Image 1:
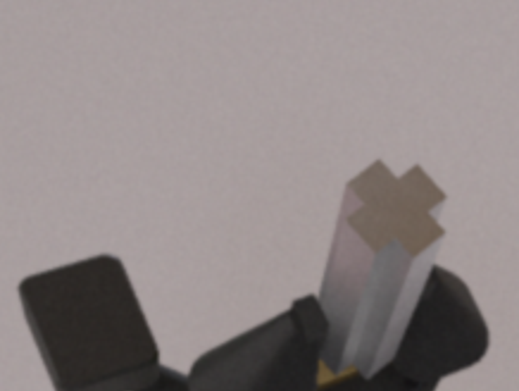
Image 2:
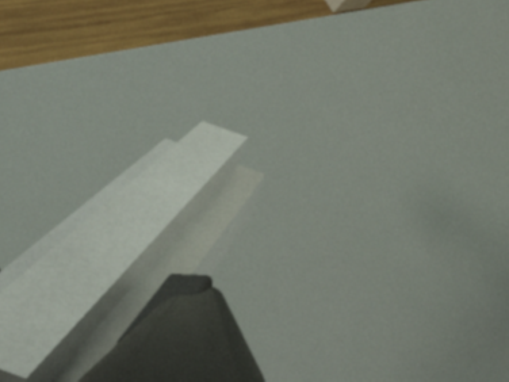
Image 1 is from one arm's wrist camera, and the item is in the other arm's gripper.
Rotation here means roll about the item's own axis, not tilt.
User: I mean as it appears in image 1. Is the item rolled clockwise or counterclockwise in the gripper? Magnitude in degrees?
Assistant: Counterclockwise, 17.3°
